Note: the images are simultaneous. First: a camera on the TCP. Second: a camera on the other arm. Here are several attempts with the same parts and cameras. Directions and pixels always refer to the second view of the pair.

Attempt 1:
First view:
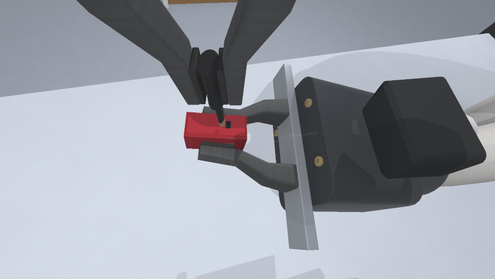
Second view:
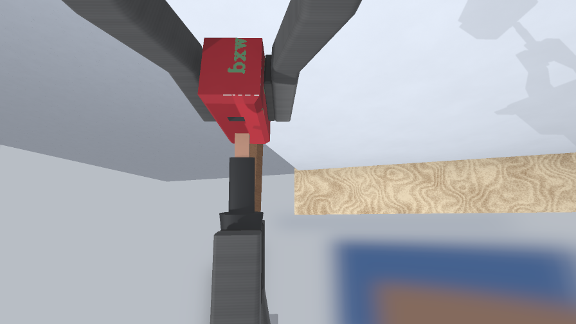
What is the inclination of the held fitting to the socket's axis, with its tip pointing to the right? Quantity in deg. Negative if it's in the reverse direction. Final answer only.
-3
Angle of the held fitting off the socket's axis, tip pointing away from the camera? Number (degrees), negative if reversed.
-10

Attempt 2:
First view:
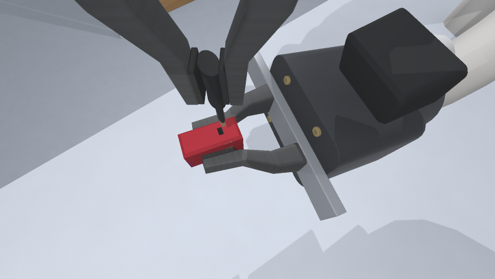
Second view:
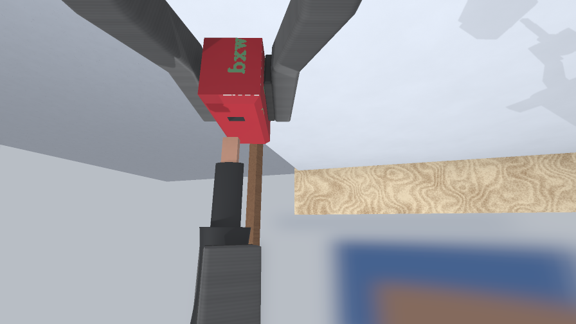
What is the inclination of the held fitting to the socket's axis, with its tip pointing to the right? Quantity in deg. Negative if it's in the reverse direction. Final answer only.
0
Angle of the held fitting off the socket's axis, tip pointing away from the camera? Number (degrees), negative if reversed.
0
